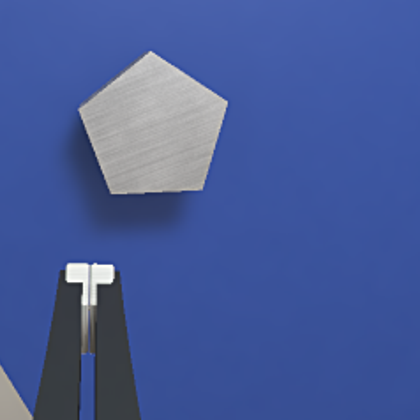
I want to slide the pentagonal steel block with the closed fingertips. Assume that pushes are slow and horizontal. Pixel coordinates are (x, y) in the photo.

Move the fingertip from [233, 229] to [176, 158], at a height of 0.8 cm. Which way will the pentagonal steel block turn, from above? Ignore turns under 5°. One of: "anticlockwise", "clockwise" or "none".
none
